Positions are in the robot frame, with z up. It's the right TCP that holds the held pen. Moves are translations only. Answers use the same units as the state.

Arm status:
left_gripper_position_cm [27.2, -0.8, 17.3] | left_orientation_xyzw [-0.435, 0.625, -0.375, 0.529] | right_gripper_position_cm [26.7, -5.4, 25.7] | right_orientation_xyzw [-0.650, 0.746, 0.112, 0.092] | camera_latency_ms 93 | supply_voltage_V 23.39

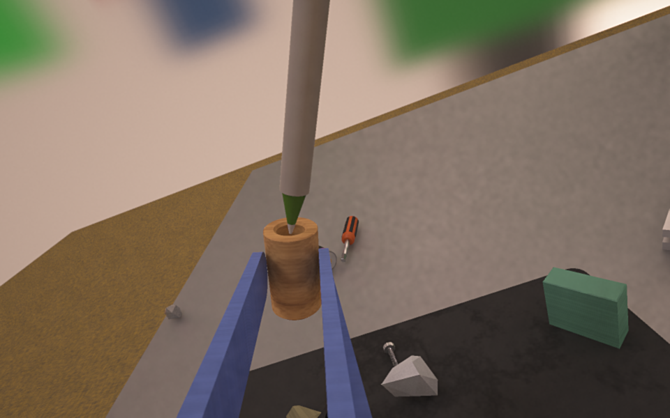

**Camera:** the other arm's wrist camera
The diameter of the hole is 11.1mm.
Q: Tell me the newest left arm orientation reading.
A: [-0.435, 0.625, -0.375, 0.529]
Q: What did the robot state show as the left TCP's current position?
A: [27.2, -0.8, 17.3]
